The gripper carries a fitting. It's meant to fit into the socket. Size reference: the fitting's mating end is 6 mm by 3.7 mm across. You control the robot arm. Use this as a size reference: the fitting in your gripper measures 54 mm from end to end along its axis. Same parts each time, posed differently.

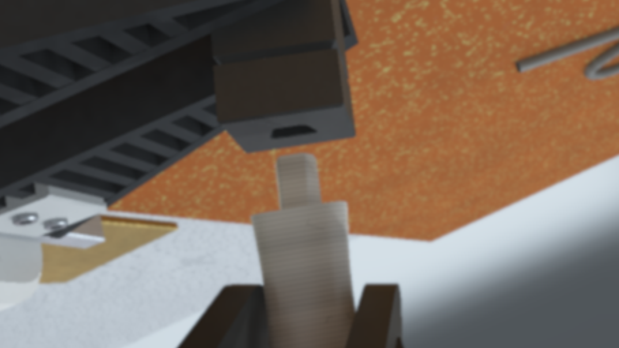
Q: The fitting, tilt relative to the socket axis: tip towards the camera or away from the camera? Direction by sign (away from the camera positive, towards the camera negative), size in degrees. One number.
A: -7.1
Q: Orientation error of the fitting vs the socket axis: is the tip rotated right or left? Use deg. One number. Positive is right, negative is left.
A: -1.1

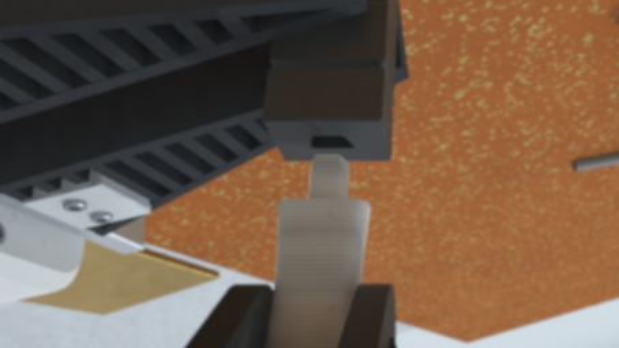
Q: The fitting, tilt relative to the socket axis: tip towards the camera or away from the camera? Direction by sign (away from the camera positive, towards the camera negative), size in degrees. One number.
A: 0.0
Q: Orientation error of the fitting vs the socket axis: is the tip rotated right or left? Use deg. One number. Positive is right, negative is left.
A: 0.0

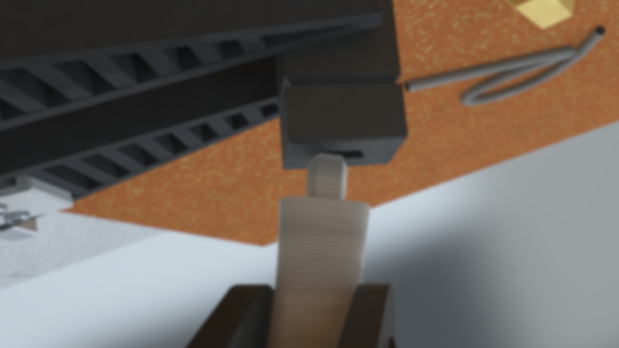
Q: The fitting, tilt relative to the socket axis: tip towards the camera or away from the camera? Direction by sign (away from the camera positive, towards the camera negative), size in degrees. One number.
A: 8.7
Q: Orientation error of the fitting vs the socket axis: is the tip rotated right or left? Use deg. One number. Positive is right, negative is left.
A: 8.4

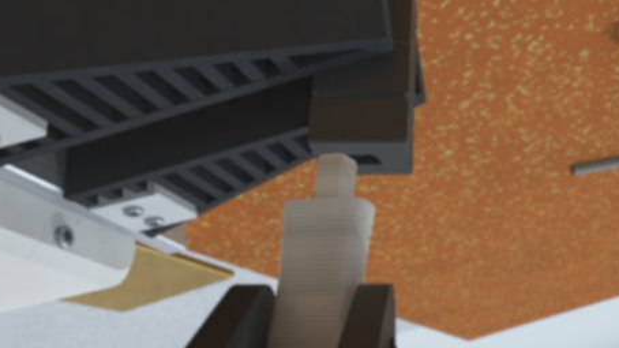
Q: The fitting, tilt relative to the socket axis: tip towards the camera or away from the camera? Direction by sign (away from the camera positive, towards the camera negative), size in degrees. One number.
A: -1.0
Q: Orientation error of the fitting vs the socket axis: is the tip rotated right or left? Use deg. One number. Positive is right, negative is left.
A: 1.9

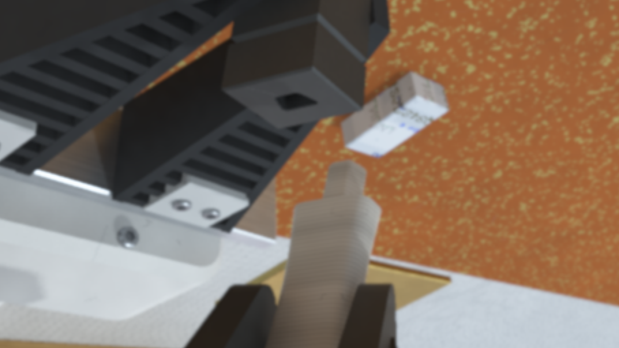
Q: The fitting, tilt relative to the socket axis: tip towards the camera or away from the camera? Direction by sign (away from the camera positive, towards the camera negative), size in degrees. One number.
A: 8.0
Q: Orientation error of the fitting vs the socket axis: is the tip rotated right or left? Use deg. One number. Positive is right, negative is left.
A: 5.3

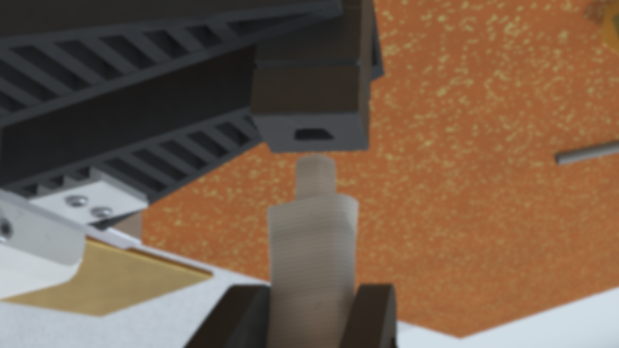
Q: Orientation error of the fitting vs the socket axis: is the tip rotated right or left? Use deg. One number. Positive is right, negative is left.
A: -3.1

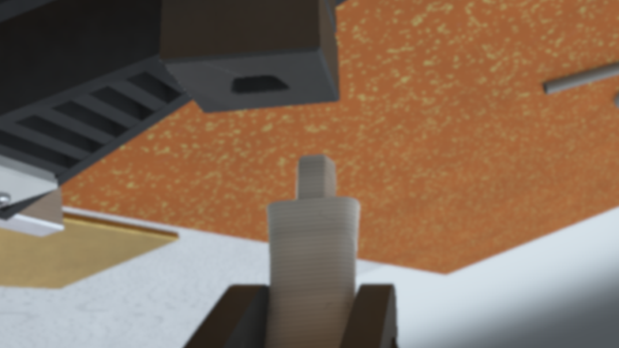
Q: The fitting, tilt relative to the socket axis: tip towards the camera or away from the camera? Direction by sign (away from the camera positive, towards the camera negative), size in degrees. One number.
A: 5.3
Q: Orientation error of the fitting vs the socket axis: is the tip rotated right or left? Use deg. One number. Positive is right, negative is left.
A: 2.3

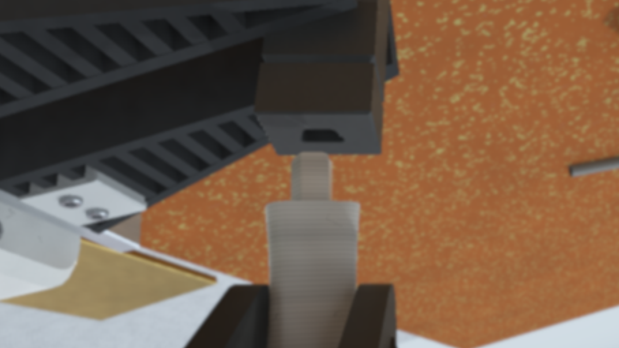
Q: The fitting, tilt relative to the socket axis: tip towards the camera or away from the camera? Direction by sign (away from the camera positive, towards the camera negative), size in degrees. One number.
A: -7.0
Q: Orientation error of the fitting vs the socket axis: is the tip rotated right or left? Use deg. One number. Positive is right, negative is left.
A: -5.5
